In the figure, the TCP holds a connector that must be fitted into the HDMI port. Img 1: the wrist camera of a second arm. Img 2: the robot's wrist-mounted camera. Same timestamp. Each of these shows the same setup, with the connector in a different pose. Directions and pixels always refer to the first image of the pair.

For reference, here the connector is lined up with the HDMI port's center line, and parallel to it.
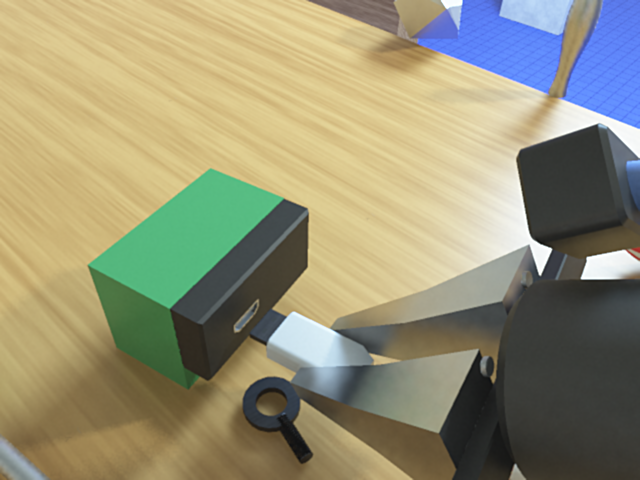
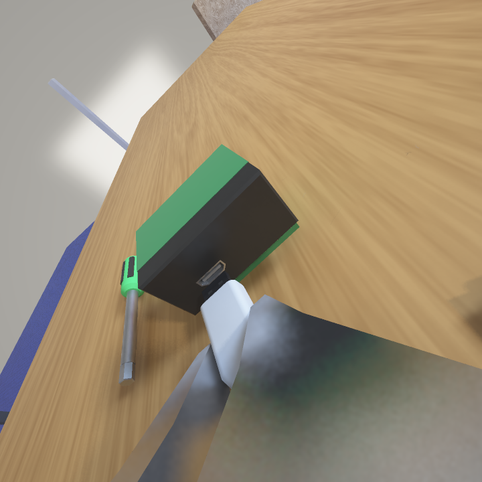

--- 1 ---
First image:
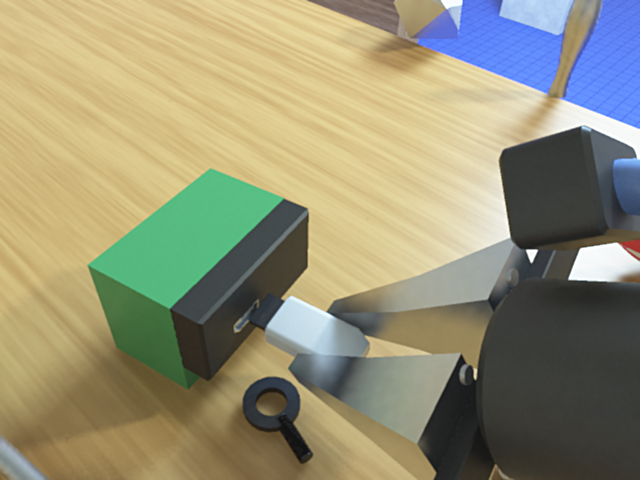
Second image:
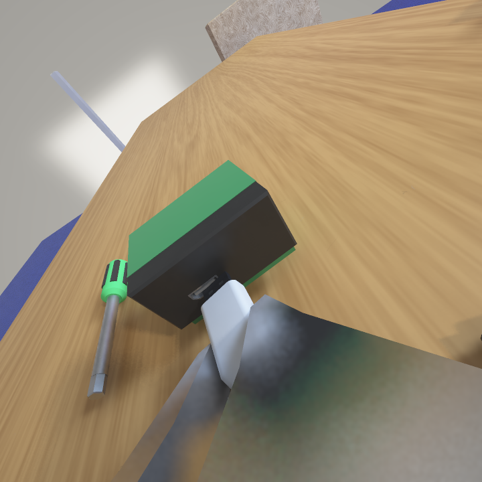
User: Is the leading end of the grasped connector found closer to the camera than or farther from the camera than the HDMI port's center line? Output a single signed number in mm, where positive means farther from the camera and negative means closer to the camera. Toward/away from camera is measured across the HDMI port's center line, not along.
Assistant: 2.9
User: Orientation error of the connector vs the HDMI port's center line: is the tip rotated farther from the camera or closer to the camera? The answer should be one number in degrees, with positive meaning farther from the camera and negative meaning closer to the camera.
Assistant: 0
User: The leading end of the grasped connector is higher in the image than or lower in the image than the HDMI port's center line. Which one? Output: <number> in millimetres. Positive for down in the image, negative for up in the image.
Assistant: -5.0
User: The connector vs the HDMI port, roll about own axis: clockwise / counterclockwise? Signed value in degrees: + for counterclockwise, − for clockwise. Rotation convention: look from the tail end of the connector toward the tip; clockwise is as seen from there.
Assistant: 8

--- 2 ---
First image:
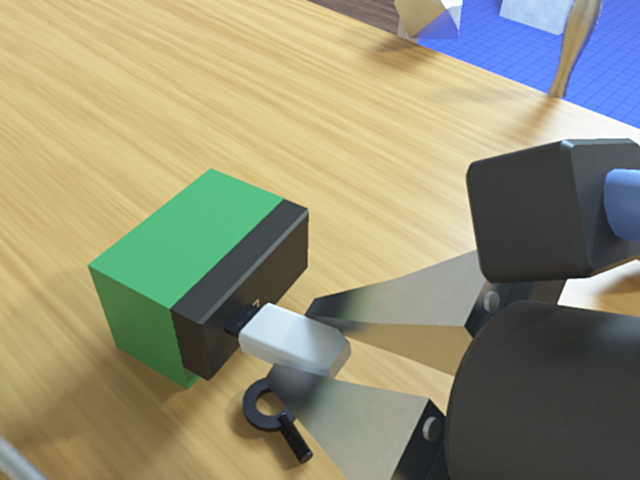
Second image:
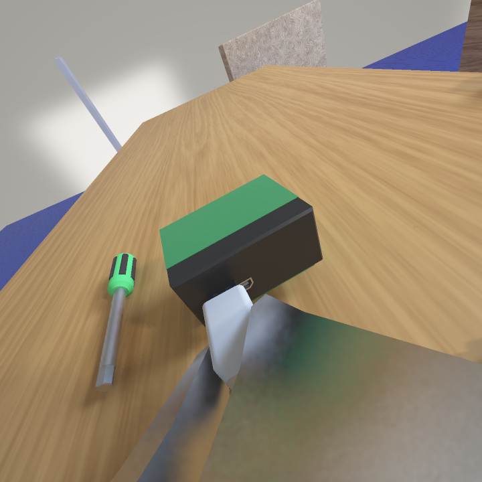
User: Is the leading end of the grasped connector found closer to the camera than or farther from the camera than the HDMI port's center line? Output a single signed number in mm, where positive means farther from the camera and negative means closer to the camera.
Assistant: -8.8
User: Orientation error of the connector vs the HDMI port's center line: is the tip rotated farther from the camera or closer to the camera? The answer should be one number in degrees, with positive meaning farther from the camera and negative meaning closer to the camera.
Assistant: 10
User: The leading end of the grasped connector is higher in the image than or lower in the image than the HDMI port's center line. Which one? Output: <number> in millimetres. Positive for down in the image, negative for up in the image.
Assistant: 2.3
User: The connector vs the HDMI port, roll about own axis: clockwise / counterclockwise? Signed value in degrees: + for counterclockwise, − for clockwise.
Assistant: 0

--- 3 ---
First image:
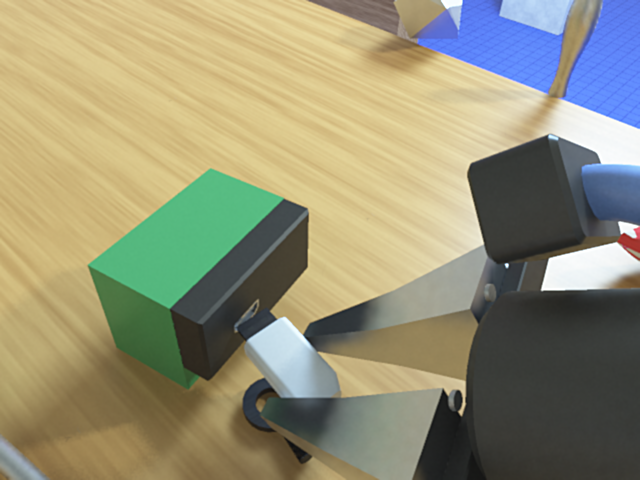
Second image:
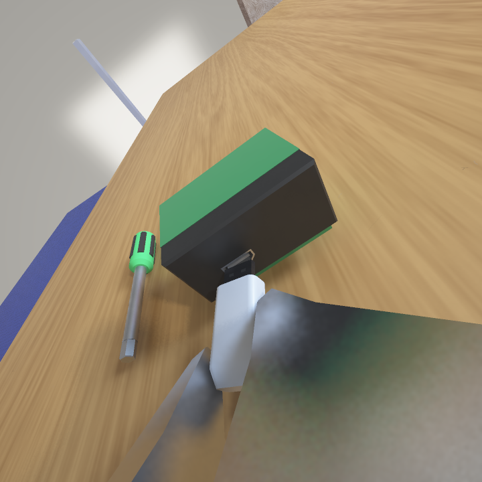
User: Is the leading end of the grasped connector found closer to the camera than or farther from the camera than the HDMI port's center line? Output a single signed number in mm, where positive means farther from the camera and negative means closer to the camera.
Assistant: 0.0
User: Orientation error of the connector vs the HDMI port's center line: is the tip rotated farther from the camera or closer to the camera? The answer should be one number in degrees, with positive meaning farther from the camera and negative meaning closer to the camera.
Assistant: 10
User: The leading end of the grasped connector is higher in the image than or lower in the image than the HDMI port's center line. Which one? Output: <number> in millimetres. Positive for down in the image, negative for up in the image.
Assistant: 0.0
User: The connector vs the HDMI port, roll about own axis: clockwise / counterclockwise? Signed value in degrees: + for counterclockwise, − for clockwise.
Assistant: 7

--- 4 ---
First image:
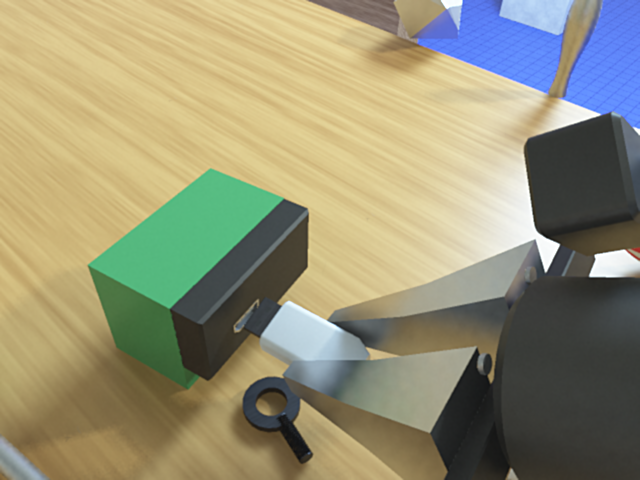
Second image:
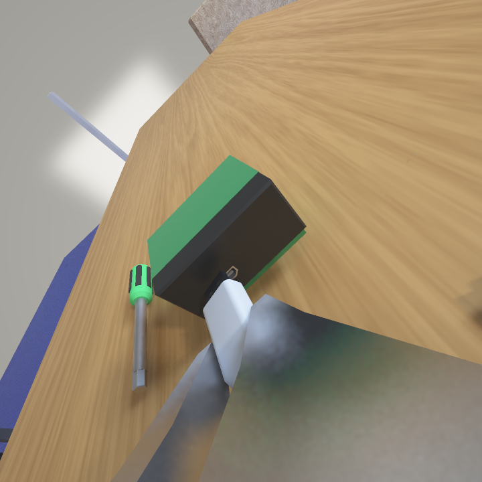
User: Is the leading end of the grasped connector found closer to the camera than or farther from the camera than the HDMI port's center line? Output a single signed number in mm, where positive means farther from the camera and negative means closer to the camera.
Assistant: -7.1
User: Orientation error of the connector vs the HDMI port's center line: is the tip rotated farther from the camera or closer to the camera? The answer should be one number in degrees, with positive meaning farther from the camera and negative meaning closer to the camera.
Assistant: 0
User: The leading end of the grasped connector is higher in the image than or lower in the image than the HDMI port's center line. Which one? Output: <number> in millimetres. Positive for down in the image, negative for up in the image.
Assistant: -2.5
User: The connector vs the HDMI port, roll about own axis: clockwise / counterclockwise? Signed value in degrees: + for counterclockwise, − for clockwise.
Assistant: 14
